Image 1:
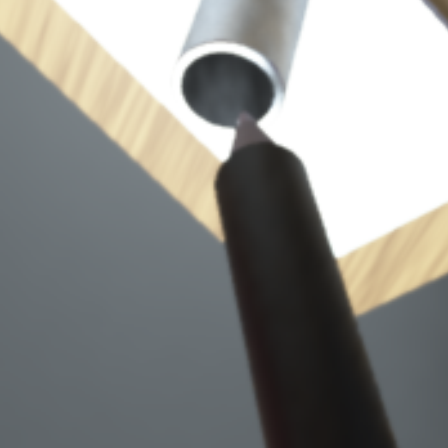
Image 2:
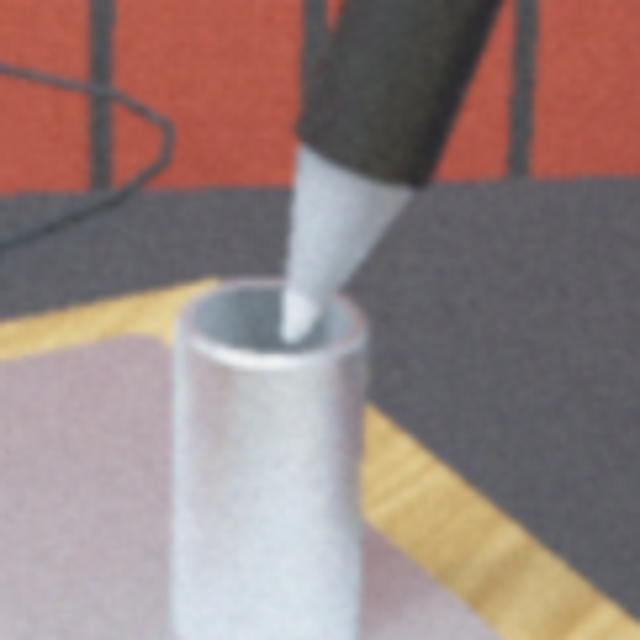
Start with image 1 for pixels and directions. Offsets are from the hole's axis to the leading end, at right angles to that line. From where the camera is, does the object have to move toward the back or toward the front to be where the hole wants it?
front
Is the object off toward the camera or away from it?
away
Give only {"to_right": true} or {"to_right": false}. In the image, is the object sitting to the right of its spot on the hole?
{"to_right": true}
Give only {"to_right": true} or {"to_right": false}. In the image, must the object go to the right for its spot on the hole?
{"to_right": false}
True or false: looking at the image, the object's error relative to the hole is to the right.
True
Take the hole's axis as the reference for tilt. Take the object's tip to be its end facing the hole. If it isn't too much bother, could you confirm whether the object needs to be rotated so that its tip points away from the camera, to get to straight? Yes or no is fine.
No
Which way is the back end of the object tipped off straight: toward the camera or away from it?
The back end is tipped toward the camera.
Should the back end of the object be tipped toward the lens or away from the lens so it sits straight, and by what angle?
Away from the lens, 11.5°
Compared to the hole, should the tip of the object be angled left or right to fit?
Right.
